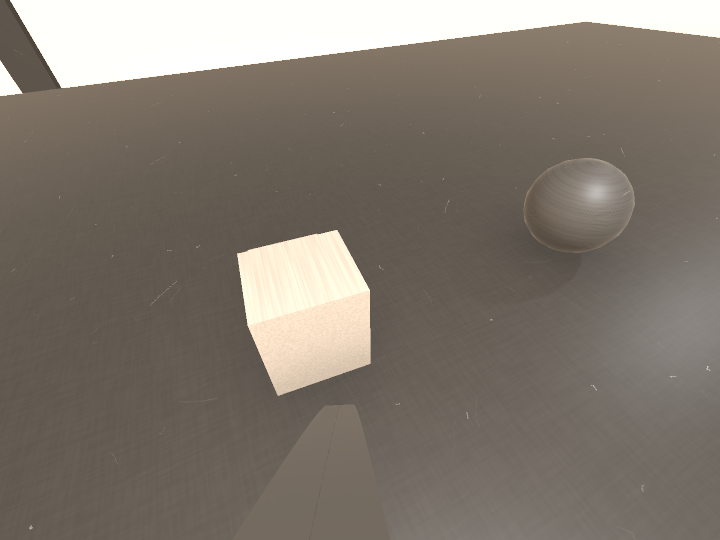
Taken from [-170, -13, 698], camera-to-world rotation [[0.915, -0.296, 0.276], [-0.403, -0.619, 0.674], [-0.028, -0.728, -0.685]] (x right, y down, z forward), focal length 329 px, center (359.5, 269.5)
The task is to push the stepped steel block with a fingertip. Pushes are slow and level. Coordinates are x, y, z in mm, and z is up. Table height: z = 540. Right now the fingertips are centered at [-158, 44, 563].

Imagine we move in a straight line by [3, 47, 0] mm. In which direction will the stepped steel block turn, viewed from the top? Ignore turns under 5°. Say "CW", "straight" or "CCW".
straight

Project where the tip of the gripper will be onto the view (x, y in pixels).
[312, 328]

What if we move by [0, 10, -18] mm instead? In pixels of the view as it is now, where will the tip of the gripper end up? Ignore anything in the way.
[335, 411]

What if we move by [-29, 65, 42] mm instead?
[215, 262]

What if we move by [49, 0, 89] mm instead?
[487, 195]

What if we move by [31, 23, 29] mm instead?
[385, 305]

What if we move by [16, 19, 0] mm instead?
[358, 363]

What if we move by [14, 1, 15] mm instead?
[370, 380]
